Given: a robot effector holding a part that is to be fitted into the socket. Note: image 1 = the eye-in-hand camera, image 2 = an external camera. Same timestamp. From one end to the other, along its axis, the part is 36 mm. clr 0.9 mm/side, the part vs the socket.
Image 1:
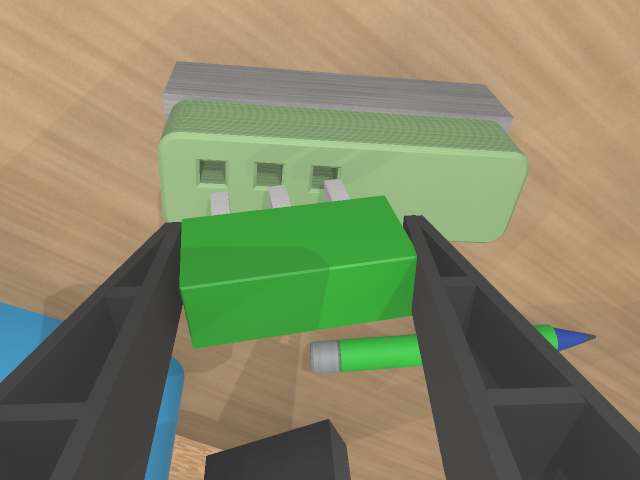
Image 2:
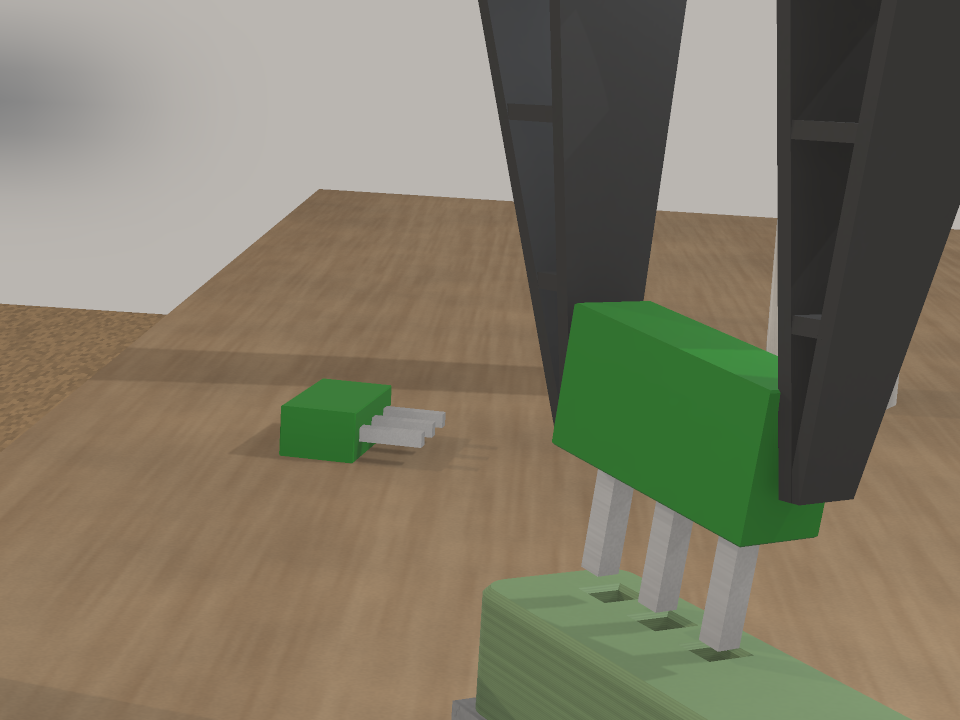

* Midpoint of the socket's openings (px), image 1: [269, 177]
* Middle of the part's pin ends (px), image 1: [277, 193]
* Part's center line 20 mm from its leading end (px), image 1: [290, 247]
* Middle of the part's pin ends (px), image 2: [657, 605]
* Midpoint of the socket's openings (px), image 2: [662, 620]
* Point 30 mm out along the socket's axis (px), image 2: [680, 396]
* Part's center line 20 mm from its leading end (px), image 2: [684, 460]
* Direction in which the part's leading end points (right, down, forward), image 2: [-0.15, 0.95, 0.26]
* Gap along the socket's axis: 3 mm
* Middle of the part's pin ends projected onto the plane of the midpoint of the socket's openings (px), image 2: [655, 626]
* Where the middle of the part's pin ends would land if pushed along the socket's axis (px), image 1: [277, 186]
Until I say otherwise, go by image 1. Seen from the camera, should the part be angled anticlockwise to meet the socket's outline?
No
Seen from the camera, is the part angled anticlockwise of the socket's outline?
Yes
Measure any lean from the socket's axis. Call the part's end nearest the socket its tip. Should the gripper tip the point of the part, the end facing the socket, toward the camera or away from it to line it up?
Toward the camera
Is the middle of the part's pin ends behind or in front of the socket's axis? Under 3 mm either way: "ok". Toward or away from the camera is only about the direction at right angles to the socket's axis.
ok
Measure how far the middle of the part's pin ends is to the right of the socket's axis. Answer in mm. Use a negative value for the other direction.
2
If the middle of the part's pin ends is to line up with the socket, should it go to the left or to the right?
Left
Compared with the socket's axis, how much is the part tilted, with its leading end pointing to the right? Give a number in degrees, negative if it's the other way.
-6.5
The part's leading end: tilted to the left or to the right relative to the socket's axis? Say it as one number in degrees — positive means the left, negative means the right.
6.5
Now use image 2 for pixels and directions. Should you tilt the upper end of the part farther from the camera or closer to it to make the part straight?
farther
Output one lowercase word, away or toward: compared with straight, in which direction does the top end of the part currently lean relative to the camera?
toward
